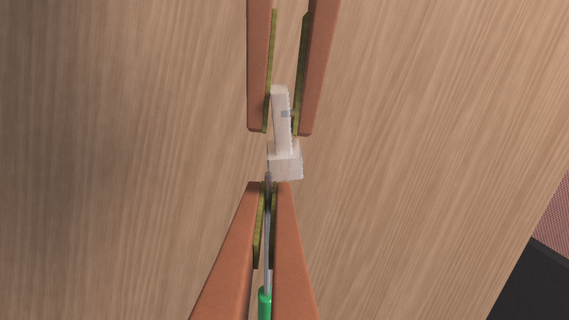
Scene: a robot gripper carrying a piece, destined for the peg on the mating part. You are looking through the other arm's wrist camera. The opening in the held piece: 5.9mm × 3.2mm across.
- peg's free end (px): (268, 173)
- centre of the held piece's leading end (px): (285, 170)
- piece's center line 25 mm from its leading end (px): (280, 102)
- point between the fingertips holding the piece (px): (278, 131)
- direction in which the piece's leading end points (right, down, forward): [0.07, 0.86, 0.50]
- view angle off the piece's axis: 58.1 deg
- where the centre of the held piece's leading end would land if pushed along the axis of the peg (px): (285, 175)
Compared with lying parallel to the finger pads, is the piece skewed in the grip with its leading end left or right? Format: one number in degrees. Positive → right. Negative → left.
10.4
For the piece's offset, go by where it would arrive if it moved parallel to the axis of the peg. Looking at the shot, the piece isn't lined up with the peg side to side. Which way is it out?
Right
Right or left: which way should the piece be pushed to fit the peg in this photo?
It should be pushed to the left.
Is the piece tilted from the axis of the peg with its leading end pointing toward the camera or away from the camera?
away
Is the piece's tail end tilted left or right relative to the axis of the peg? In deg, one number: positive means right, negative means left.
-5.6
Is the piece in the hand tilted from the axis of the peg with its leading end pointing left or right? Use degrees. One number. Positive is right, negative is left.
5.6
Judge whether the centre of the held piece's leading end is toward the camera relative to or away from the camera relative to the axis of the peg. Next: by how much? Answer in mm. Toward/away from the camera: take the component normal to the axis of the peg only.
toward, 1.1 mm
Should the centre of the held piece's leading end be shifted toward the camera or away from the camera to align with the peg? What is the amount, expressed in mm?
away, 1.1 mm
